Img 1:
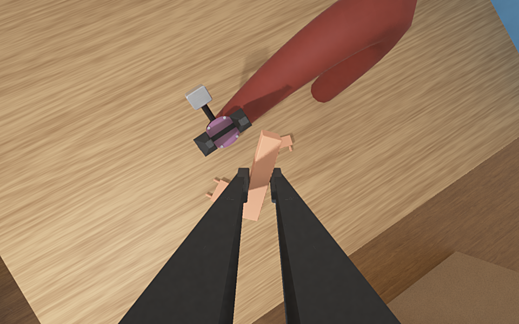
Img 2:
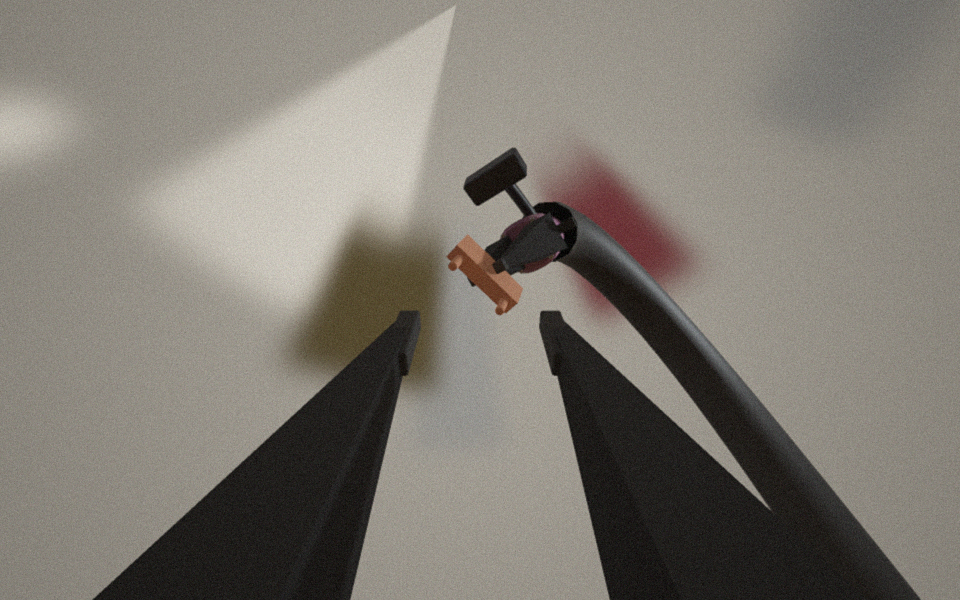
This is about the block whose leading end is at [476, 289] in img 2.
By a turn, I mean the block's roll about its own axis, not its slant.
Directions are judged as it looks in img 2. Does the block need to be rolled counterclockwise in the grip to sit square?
no
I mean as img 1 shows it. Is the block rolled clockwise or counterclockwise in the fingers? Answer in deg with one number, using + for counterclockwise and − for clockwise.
-15
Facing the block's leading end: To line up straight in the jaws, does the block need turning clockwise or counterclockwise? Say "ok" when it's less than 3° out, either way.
clockwise
